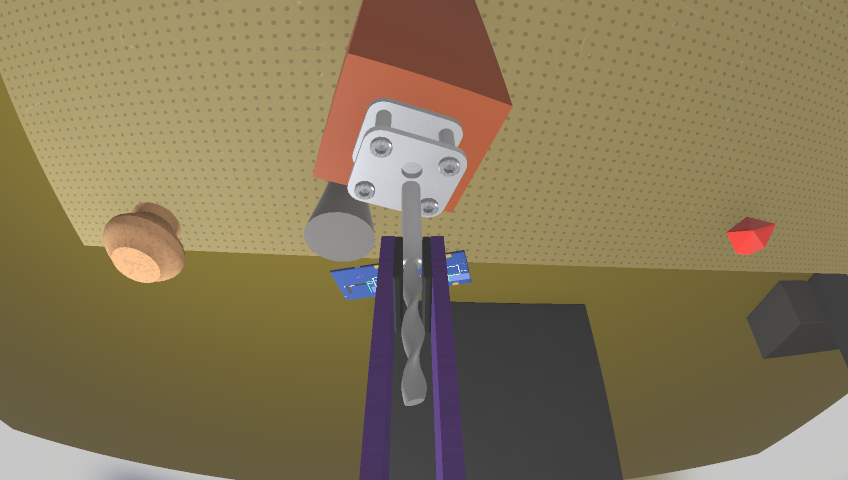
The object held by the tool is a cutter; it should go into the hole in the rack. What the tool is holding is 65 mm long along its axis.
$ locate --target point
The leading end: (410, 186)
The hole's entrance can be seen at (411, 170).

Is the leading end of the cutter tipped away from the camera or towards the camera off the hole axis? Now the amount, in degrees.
1° towards
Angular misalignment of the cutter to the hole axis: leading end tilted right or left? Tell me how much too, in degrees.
1° left
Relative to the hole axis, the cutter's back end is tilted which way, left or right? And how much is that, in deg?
1° right
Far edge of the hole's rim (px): (411, 178)
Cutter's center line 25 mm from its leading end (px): (412, 252)
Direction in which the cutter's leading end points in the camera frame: [-0.01, -0.76, 0.65]
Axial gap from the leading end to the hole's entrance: 7.9 mm
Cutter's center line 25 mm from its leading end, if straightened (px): (410, 250)
